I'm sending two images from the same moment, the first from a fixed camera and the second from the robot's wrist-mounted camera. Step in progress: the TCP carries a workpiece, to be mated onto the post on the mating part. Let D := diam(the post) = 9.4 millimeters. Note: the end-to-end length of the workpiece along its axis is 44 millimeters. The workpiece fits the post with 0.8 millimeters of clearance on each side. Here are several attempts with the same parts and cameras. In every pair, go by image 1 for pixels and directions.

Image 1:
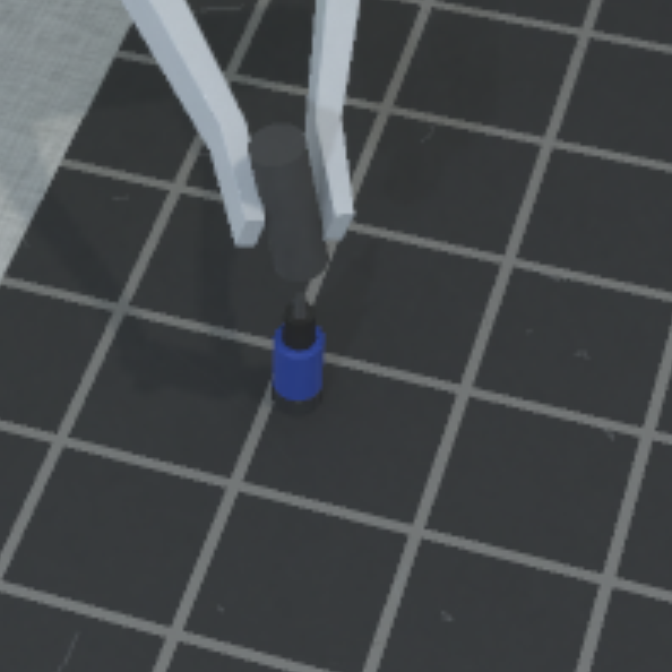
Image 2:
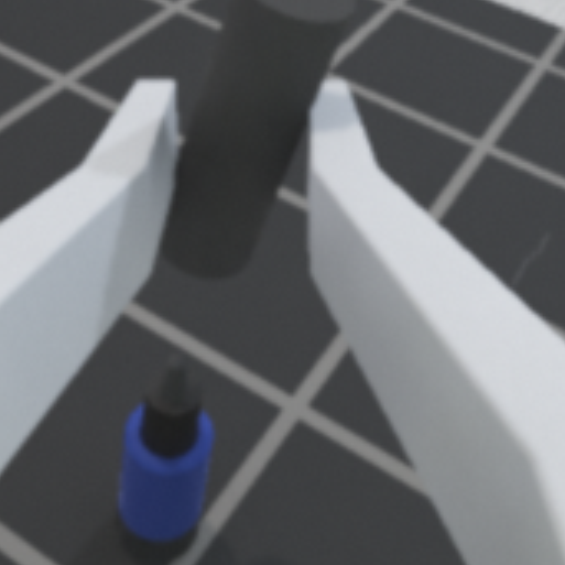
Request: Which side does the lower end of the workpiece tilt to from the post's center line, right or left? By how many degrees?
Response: right, 9 degrees
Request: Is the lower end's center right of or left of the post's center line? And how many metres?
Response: left, 0.0001 m
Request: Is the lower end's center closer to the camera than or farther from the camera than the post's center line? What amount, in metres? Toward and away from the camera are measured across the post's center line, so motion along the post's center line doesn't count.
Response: closer, 0.0055 m
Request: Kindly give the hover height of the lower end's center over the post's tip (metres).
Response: 0.0195 m

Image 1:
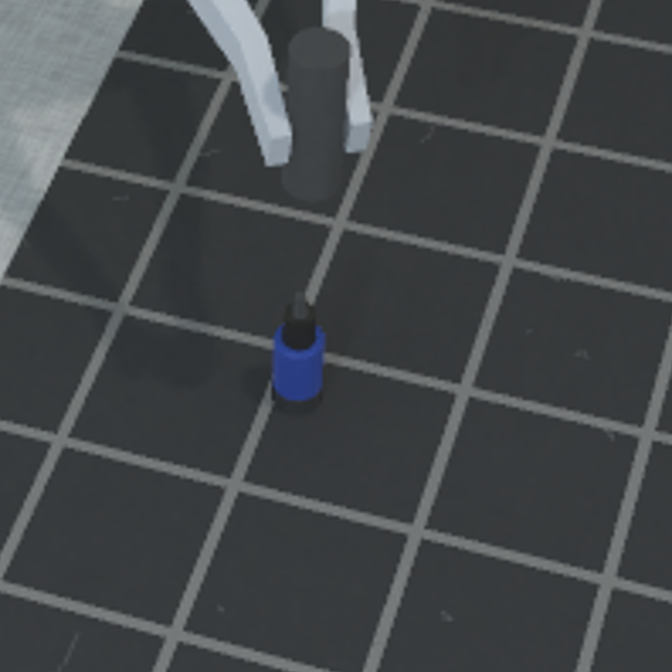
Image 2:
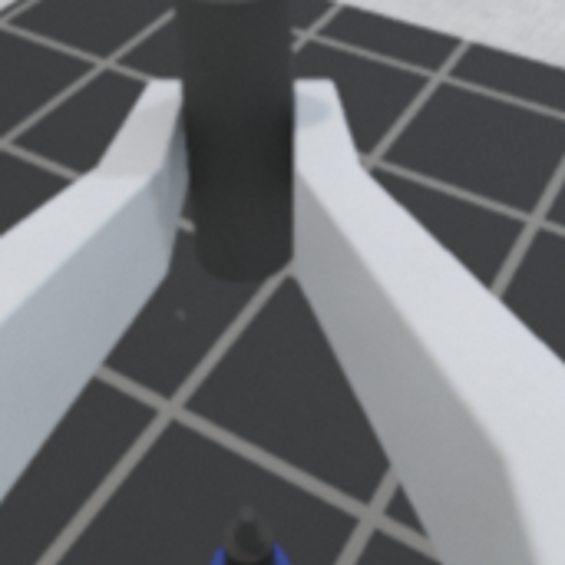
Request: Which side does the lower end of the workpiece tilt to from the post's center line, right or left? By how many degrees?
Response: left, 1 degree
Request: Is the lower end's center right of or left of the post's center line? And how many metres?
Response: right, 0.0016 m
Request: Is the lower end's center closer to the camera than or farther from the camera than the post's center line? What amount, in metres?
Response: closer, 0.0080 m
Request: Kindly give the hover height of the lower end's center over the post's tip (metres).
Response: 0.0515 m

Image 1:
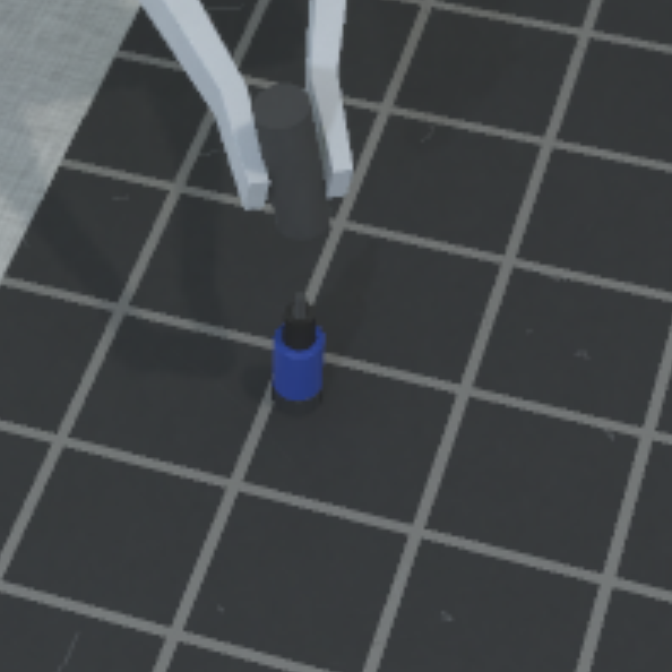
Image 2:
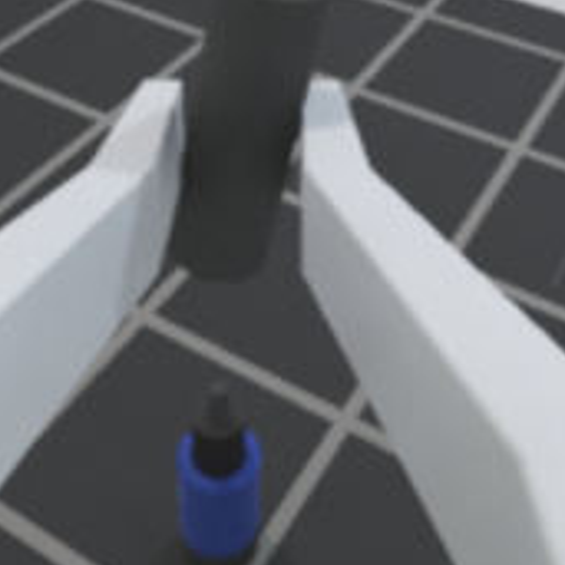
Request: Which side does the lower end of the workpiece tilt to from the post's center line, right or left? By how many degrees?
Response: right, 8 degrees
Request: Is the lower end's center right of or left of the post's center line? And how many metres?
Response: 0.0000 m
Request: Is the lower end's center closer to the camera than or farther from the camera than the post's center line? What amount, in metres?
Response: closer, 0.0002 m
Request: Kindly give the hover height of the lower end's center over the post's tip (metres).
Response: 0.0299 m

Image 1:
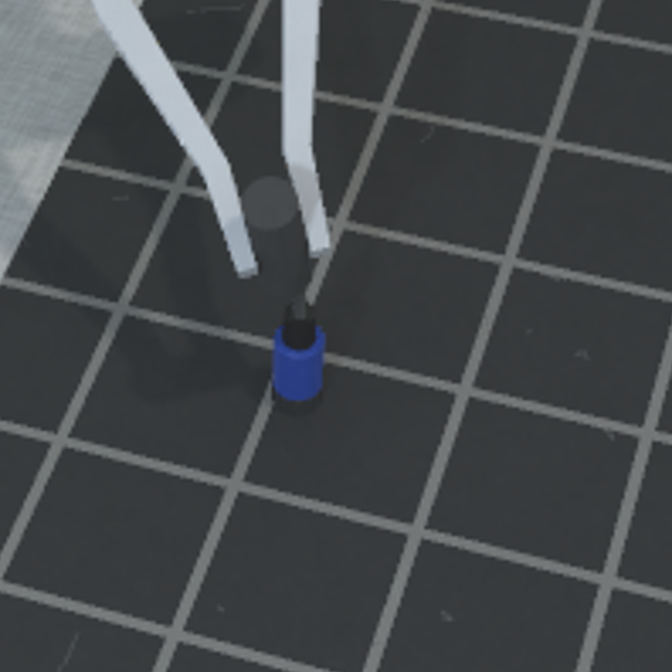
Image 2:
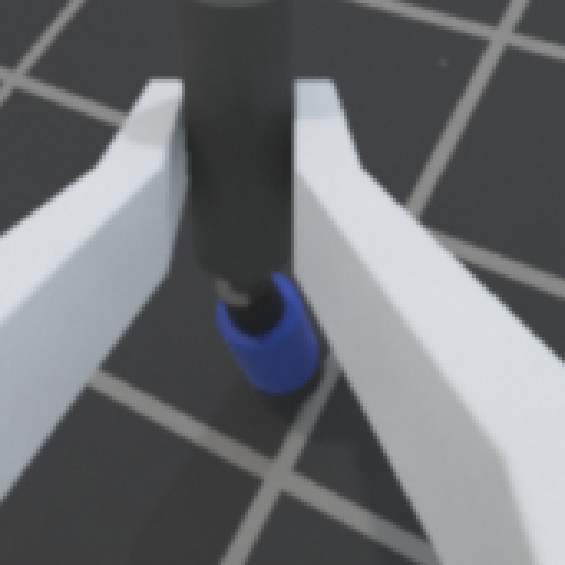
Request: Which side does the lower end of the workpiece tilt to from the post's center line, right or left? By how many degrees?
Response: right, 6 degrees
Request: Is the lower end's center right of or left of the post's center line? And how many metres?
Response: left, 0.0038 m
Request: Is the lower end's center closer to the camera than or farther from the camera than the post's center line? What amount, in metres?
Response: farther, 0.0013 m
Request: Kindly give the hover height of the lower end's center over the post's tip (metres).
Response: 0.0075 m

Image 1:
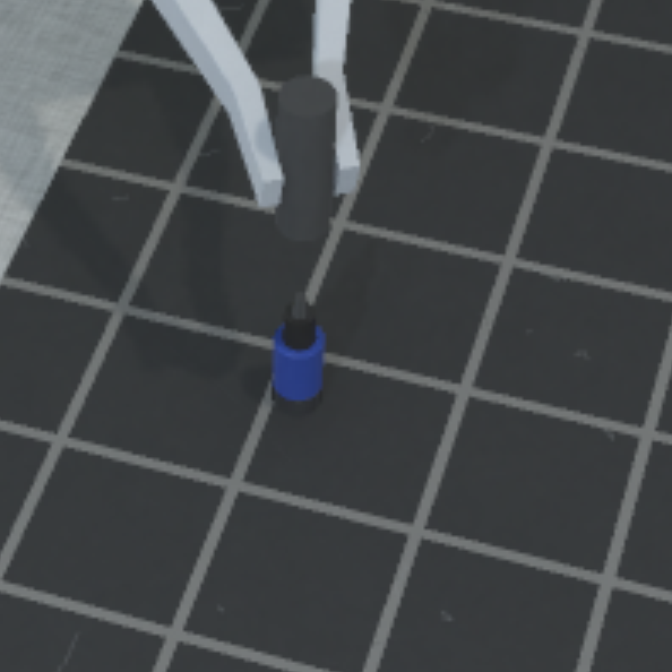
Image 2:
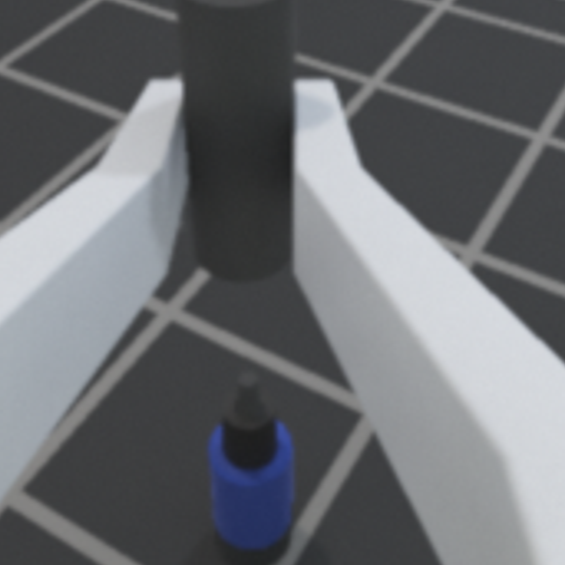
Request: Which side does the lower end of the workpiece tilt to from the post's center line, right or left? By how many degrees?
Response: 0 degrees
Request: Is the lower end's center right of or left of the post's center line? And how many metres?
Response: 0.0000 m
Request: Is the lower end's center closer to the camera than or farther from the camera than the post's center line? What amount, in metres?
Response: 0.0000 m
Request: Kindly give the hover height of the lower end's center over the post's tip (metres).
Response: 0.0285 m

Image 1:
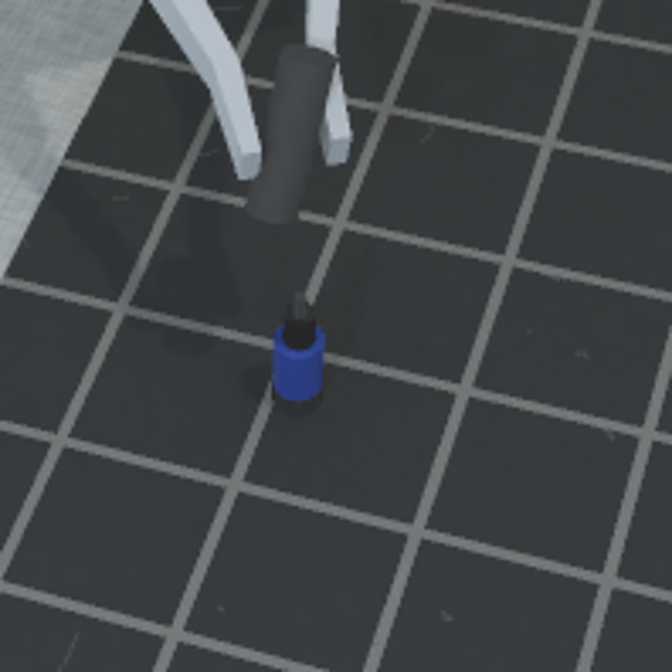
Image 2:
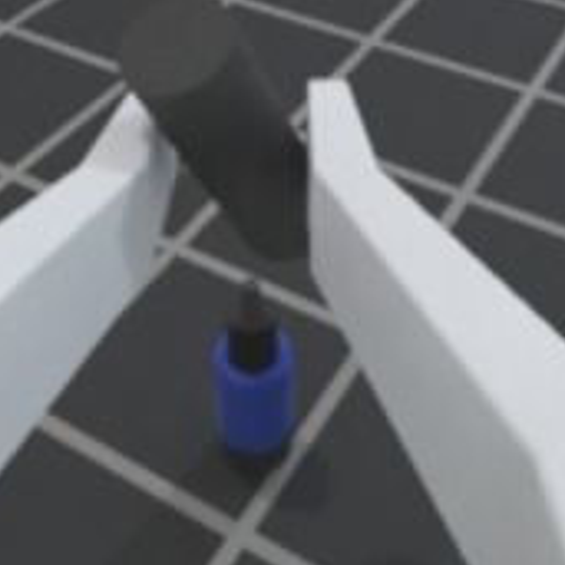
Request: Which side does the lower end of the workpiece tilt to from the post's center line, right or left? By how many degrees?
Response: left, 11 degrees
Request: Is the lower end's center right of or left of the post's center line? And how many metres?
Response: left, 0.0082 m
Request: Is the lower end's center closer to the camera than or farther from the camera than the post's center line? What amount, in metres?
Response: farther, 0.0075 m
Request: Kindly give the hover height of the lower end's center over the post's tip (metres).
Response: 0.0238 m
